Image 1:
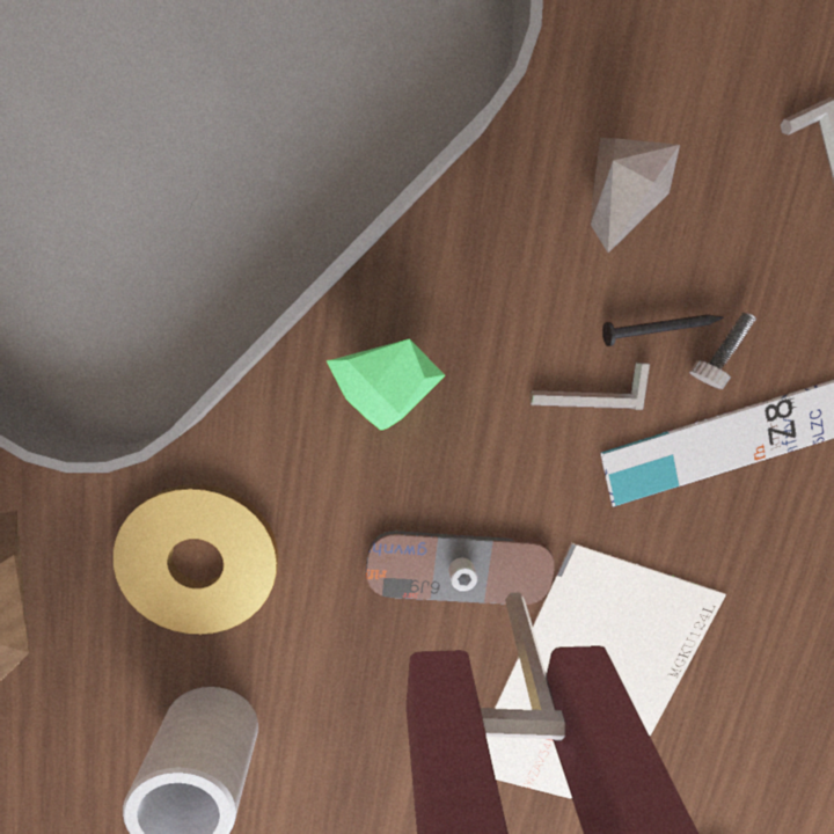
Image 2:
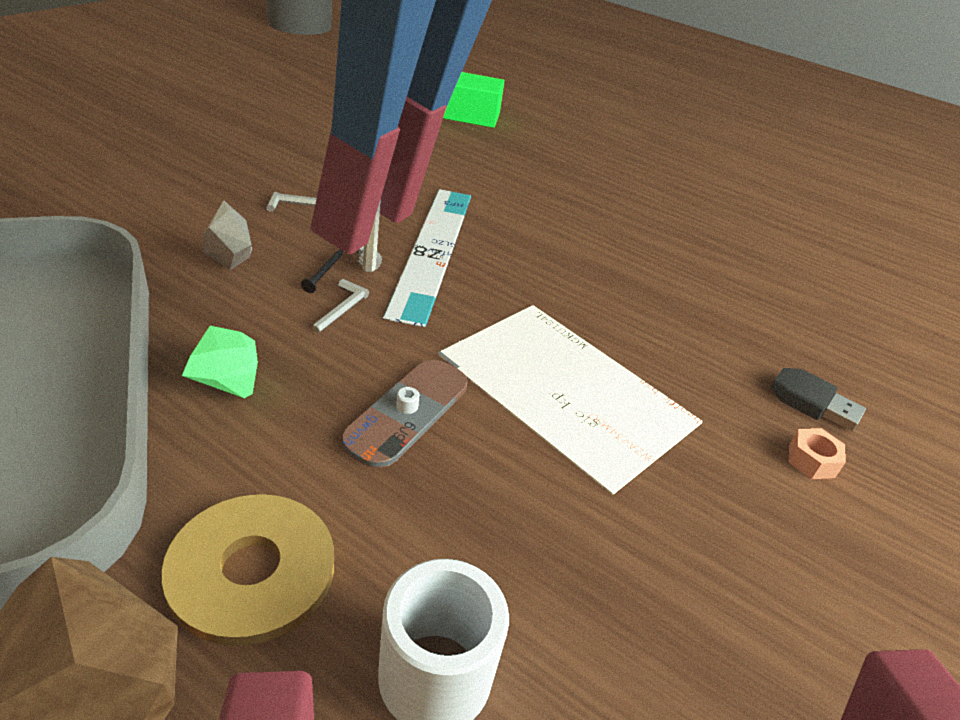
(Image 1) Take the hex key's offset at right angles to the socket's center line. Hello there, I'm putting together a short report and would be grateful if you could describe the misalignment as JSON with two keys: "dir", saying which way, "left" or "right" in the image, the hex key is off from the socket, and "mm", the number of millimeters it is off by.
{"dir": "right", "mm": 10}
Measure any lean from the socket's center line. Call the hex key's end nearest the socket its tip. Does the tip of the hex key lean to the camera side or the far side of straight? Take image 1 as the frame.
It leans to the camera side, by 2.6°.
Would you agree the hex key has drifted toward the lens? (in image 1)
Yes
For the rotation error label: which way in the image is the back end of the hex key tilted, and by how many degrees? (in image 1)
Left, 5.6°
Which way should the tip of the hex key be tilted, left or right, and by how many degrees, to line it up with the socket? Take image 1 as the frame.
Left, 5.6 degrees
